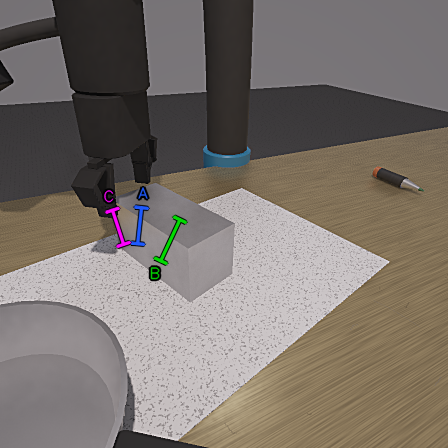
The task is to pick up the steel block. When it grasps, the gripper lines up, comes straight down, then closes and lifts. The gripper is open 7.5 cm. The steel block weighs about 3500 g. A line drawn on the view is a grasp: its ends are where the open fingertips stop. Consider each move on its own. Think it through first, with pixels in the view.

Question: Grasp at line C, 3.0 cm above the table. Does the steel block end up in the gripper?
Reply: Open fingertips: (112, 210) and (123, 244)
Way in: clear.
The fingers overlap it by 3.2 cm from their tips.
They meet a corner or a slope.
That's too steep for friction to hold.
Answer: No

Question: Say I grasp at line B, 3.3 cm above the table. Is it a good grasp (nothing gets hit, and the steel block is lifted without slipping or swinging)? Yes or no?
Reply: Open fingertips: (160, 260) and (179, 219)
Way in: a finger hits the steel block at (171, 196).
Answer: No
